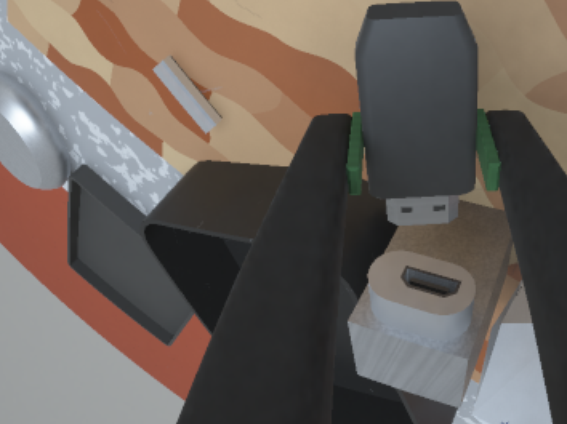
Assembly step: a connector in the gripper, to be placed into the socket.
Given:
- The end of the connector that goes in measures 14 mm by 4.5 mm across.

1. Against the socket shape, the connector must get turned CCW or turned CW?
CW
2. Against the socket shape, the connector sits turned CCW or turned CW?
CCW
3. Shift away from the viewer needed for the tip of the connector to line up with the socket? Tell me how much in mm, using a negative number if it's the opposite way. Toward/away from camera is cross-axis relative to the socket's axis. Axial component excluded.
15.5
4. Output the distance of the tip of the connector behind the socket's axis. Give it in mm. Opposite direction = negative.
-15.5
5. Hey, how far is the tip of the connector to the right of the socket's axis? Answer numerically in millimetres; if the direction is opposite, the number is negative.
-1.8
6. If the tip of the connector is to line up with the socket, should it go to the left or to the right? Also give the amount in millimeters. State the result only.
right, 1.8 mm
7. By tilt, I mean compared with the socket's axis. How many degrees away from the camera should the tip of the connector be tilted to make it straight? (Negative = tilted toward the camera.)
6°
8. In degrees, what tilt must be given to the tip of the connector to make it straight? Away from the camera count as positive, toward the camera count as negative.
+6°
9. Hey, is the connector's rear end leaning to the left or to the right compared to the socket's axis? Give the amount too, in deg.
left, 2°
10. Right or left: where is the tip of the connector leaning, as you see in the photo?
right
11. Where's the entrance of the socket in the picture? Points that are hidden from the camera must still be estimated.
[429, 282]
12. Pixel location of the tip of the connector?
[422, 217]
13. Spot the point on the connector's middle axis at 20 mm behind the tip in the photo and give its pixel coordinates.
[419, 133]
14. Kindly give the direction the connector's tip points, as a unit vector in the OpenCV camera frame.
[0.05, 0.84, 0.54]
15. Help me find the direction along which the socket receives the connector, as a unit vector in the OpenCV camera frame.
[0.02, 0.78, 0.62]
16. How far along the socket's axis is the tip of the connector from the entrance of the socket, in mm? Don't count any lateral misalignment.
43.2 mm
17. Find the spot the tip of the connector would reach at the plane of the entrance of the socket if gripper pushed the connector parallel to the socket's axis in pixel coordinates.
[421, 330]
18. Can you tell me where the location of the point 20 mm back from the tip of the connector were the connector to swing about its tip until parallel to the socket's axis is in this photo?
[423, 140]
